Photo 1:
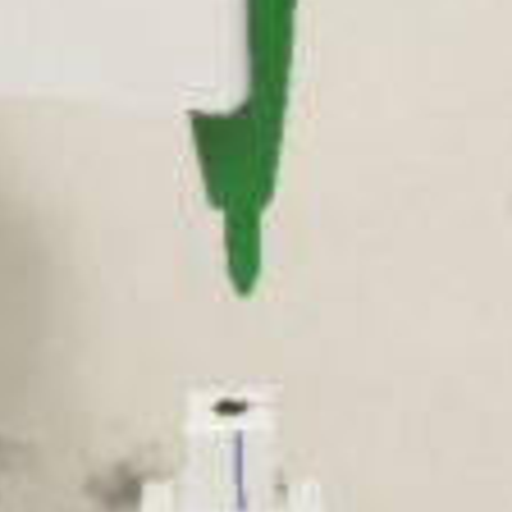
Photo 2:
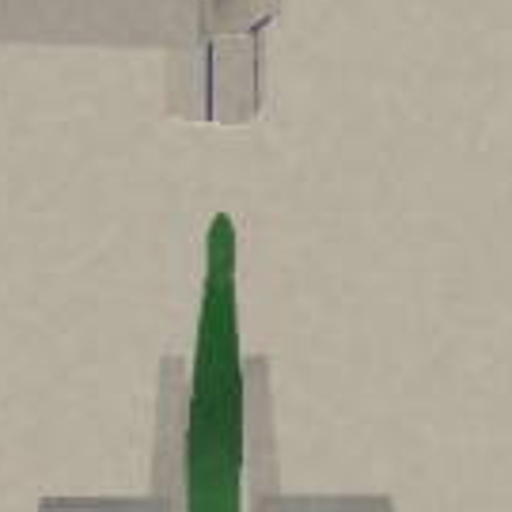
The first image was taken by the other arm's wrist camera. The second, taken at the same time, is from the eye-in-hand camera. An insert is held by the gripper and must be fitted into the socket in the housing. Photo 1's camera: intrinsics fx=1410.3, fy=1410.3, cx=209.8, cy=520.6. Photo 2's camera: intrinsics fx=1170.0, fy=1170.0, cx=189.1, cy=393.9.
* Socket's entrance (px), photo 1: [230, 407]
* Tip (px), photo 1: [243, 294]
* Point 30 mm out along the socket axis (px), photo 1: [225, 140]
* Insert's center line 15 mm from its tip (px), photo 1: [239, 156]
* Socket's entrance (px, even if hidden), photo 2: [216, 114]
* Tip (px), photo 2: [221, 214]
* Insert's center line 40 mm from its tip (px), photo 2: [213, 473]
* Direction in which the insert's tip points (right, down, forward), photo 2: [0.02, -0.87, -0.49]
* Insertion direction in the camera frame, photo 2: [-0.02, -0.87, -0.49]
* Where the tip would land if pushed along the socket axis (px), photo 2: [221, 111]
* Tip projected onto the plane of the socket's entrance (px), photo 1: [245, 407]
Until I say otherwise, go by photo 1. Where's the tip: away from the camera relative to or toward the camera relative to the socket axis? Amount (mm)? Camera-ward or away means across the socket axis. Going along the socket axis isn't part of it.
0 mm
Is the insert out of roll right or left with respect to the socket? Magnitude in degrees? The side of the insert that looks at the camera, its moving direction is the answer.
Unclear from this view: probably between 48 deg left and 16 deg left. A closer look or another angle would help.
